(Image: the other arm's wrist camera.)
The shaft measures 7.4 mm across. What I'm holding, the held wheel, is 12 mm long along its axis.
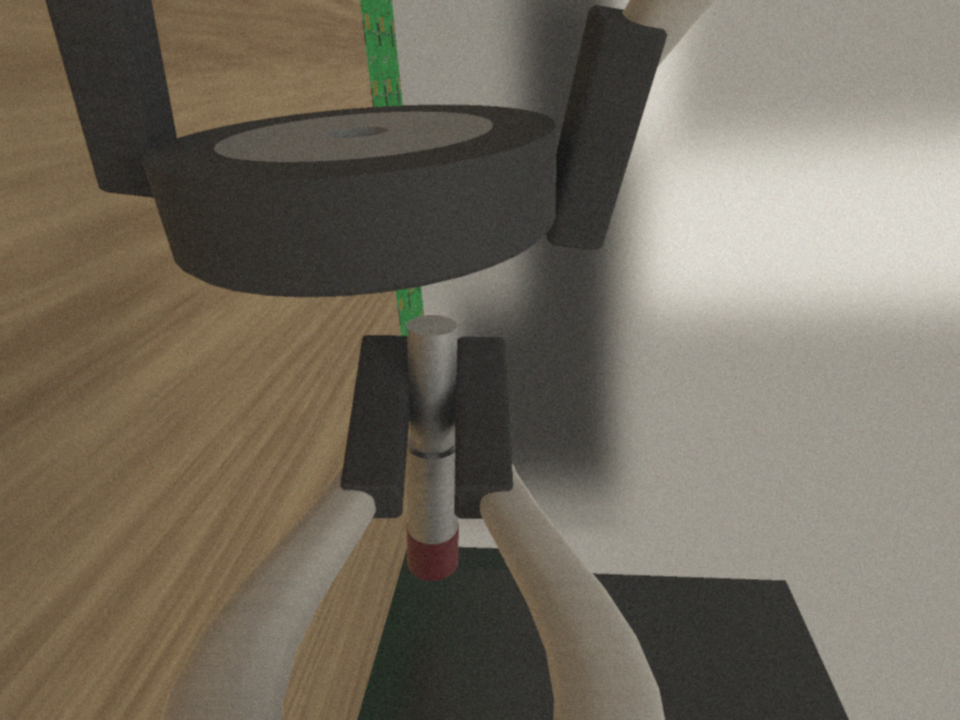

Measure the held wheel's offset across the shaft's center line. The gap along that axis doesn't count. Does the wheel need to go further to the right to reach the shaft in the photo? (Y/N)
Y
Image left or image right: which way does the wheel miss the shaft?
Image left
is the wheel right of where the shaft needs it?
no
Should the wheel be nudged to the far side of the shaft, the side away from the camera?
No
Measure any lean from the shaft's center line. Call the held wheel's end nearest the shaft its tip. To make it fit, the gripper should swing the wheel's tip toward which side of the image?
Left
